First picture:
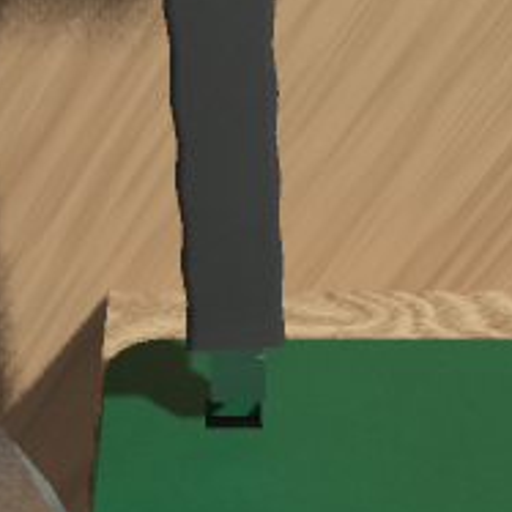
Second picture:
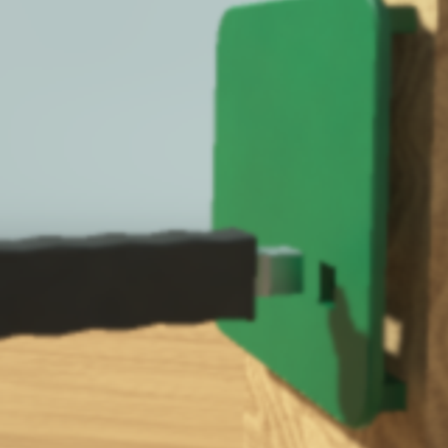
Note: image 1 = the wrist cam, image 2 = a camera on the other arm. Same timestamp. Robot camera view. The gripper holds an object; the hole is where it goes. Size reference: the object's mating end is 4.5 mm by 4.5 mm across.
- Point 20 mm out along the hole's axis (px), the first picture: (236, 200)
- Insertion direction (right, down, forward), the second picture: [0.92, 0.02, 0.39]
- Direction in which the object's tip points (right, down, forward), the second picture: [0.90, 0.02, 0.44]
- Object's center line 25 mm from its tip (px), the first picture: (224, 105)
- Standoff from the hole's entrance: 4 mm
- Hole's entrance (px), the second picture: (326, 285)
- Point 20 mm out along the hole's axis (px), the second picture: (152, 294)
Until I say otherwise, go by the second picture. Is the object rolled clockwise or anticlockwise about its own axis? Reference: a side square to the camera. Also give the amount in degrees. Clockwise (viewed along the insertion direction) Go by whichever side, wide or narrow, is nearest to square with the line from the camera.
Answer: Hard to tell from this view: somewhere between 20° clockwise and 13° anticlockwise. A closer look or another angle would help.
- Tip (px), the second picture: (295, 269)
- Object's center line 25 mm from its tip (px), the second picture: (71, 283)
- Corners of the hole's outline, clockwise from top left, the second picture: (319, 260), (335, 267), (334, 311), (318, 303)
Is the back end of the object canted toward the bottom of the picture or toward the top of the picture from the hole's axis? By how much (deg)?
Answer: Down, 1°
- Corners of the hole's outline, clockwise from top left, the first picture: (205, 399), (260, 399), (262, 429), (205, 429)
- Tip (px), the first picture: (238, 388)
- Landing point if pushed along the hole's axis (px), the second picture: (326, 268)
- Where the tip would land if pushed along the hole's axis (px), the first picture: (237, 425)
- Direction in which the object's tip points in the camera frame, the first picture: [0.06, 0.84, 0.54]
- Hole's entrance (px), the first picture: (233, 414)
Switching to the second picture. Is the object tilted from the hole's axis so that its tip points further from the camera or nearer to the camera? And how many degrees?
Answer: Further, 3°
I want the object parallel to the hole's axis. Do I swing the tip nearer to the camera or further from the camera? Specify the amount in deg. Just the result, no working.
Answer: Nearer, 3°
